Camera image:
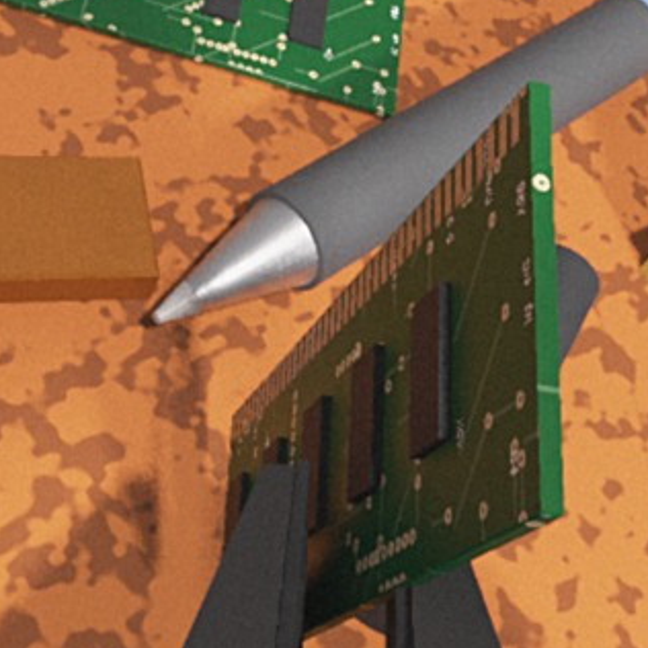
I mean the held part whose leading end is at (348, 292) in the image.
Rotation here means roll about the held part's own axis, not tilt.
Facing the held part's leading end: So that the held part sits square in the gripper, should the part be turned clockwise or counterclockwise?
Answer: Clockwise

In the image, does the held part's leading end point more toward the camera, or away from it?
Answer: Away
